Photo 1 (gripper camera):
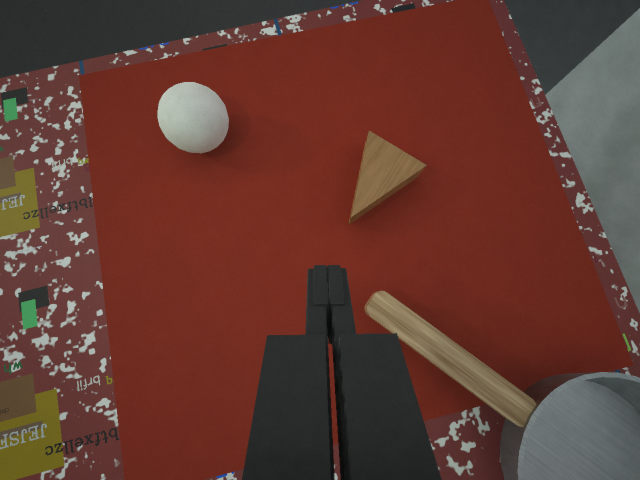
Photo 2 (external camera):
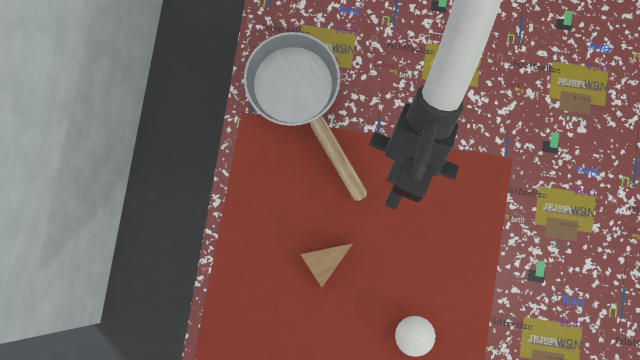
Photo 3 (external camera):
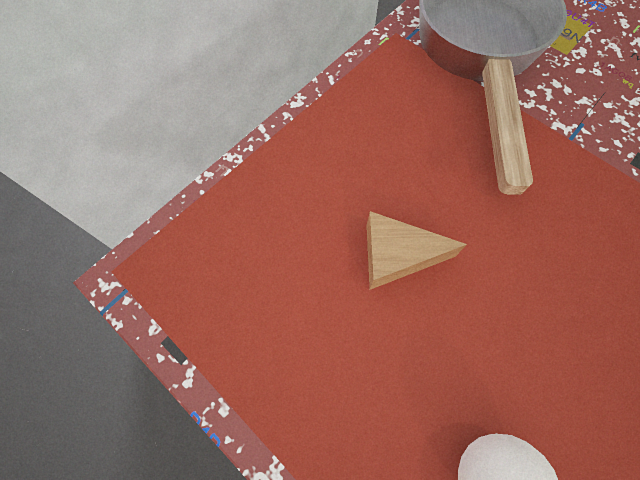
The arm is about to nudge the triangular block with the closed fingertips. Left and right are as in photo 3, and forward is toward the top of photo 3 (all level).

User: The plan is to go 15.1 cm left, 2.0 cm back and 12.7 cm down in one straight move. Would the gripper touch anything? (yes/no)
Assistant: yes
